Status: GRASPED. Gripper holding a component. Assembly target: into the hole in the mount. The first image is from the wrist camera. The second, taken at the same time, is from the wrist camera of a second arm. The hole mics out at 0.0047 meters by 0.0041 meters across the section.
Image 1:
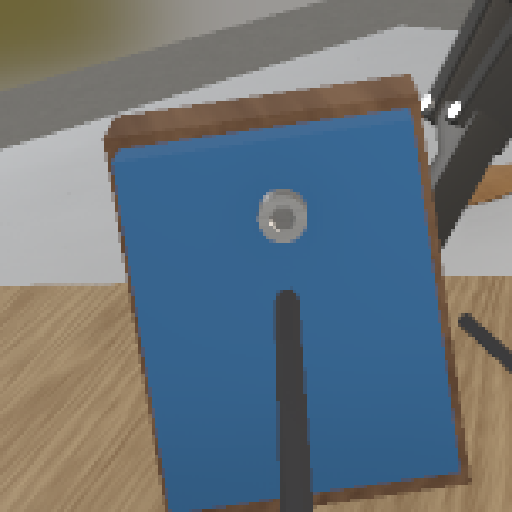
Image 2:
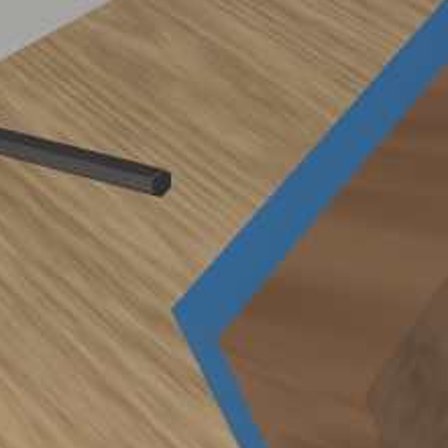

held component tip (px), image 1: [286, 298]
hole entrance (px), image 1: [282, 219]
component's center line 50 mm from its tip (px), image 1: [295, 491]
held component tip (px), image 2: [162, 183]
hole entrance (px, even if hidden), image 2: [318, 215]
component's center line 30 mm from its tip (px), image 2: [5, 142]
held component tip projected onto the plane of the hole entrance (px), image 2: [325, 238]
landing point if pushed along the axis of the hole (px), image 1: [286, 241]

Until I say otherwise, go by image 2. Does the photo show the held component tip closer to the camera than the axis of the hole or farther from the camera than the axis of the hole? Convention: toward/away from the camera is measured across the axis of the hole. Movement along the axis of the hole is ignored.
farther

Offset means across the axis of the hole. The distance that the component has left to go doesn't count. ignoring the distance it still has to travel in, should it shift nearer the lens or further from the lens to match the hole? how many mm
nearer the lens, 3.5 mm

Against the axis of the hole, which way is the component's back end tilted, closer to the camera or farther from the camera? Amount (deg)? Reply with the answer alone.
farther, 4°

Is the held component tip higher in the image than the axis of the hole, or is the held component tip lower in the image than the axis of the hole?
lower

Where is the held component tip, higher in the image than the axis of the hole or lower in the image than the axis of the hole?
lower

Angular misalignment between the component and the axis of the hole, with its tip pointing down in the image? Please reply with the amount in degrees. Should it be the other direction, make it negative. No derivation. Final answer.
-3

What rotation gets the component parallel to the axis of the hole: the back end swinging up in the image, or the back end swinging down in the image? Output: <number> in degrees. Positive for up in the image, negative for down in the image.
3

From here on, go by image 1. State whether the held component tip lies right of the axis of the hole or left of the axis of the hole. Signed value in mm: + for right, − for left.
0.6

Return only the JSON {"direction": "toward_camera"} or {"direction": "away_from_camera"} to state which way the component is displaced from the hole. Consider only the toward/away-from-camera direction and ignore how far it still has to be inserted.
{"direction": "away_from_camera"}

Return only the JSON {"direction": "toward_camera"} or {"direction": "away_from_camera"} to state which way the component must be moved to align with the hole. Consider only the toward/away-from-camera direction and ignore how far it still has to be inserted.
{"direction": "toward_camera"}
